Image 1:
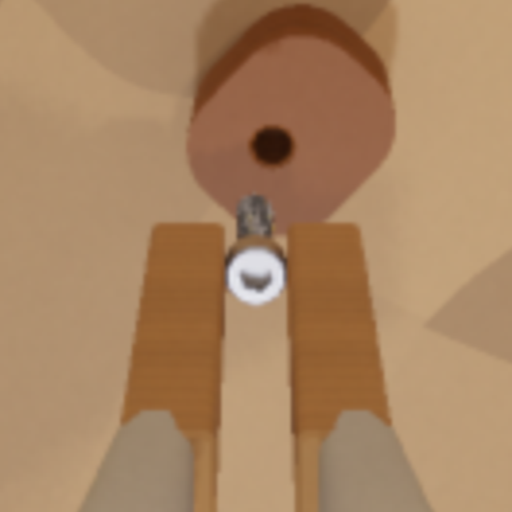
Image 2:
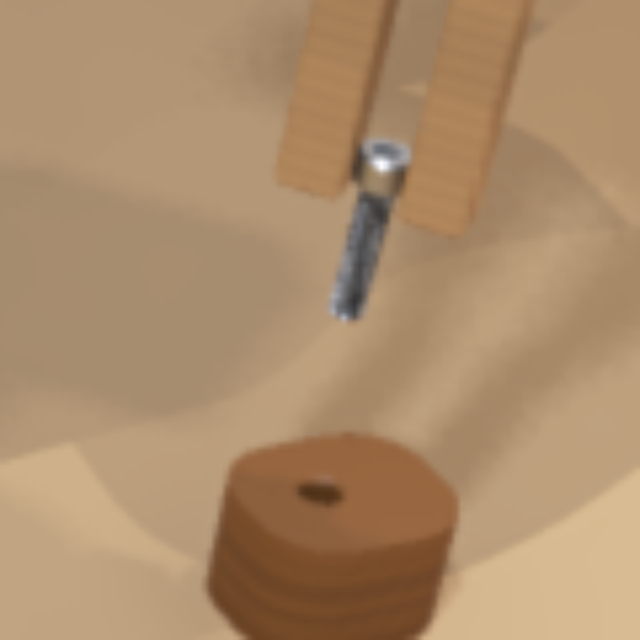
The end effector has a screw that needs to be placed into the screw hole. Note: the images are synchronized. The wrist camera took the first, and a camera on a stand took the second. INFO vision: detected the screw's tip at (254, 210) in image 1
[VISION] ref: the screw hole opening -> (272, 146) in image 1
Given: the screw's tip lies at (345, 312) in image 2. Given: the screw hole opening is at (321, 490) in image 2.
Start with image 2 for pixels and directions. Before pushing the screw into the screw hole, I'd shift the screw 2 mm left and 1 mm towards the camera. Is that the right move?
No. That move goes the wrong way. Swing the screw's rear end 2.1 deg left, pivoting on its leading end. Move the screw 2 mm right and 1 mm towards the camera. Then push it straight in.
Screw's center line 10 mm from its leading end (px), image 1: (255, 243)
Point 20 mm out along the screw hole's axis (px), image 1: (270, 209)
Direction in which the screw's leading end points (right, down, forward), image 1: [-0.01, -0.37, 0.93]
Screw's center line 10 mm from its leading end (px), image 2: (367, 229)
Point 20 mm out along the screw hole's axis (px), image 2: (356, 334)
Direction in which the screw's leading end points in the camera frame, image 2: [-0.15, 0.74, 0.66]
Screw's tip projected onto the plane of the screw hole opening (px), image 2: (308, 483)
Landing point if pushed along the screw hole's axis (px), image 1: (258, 142)
